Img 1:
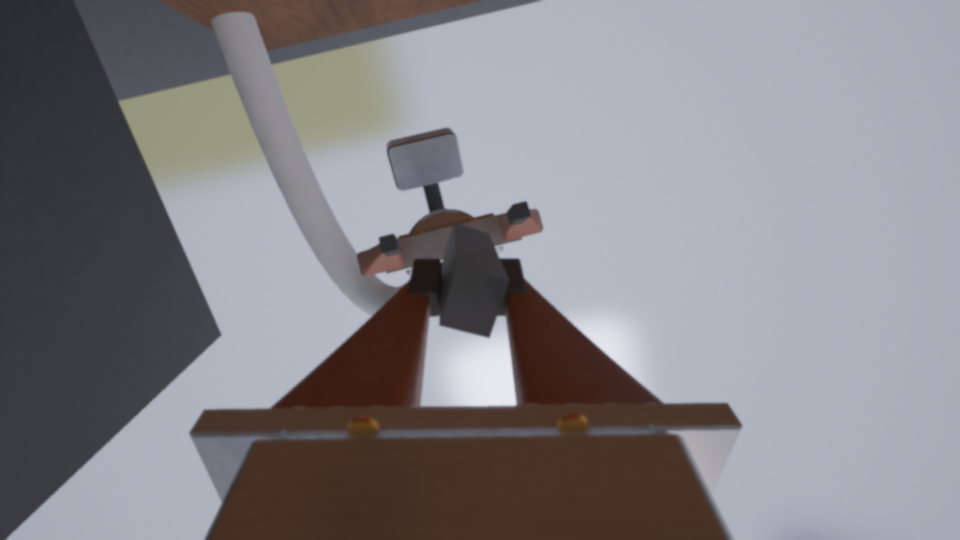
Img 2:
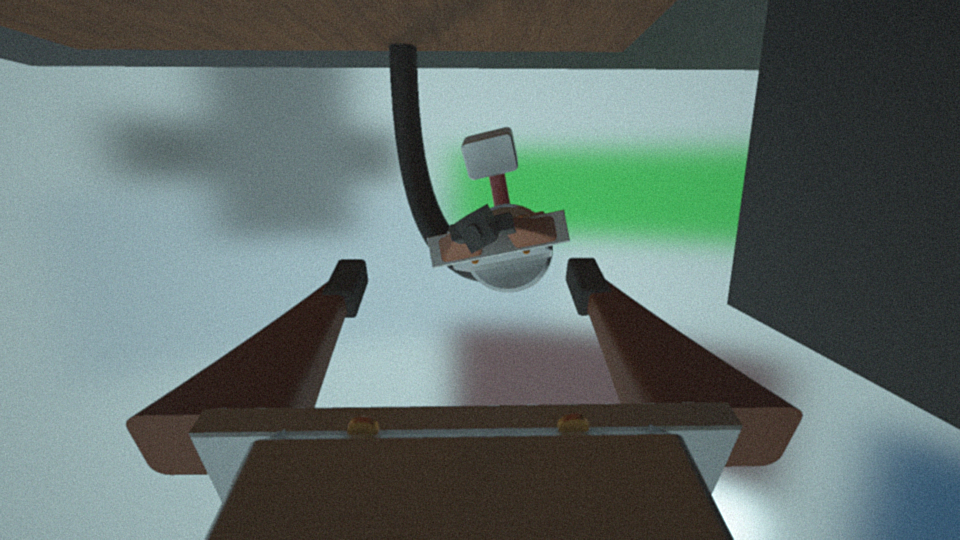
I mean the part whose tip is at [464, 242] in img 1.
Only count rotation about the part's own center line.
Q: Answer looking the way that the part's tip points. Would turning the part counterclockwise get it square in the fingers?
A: Yes

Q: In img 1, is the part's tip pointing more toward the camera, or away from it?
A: Away
